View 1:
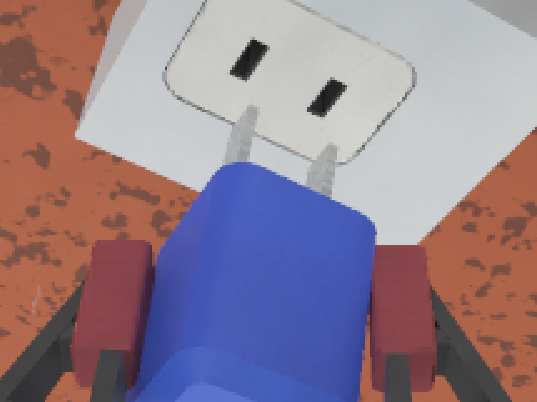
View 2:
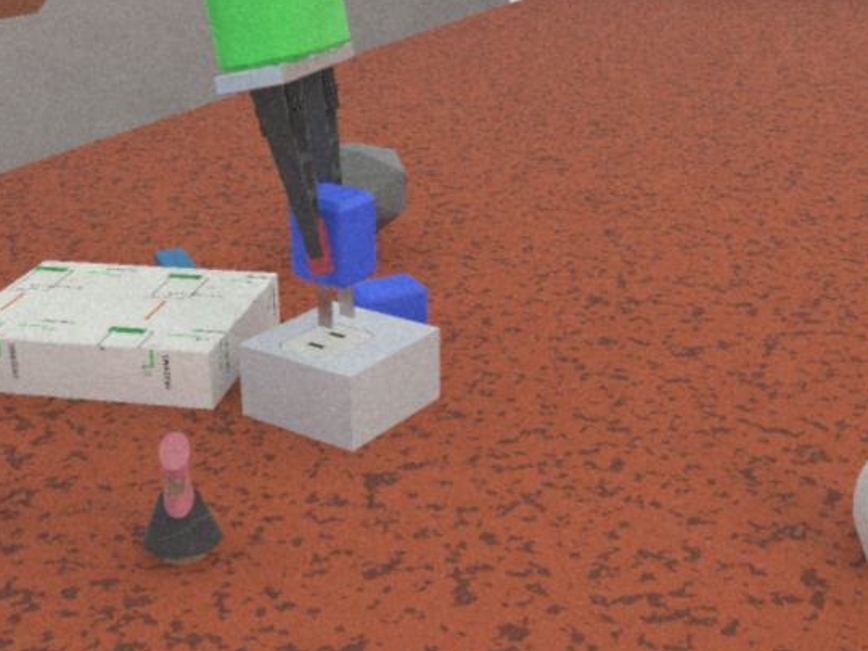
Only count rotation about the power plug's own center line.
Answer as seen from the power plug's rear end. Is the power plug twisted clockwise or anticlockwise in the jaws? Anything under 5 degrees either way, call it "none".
clockwise
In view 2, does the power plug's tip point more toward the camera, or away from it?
away
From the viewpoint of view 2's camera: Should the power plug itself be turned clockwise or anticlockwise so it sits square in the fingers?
anticlockwise
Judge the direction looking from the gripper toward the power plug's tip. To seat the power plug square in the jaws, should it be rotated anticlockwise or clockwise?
anticlockwise
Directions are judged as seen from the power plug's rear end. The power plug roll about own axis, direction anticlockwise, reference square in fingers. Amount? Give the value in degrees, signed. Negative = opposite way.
-27
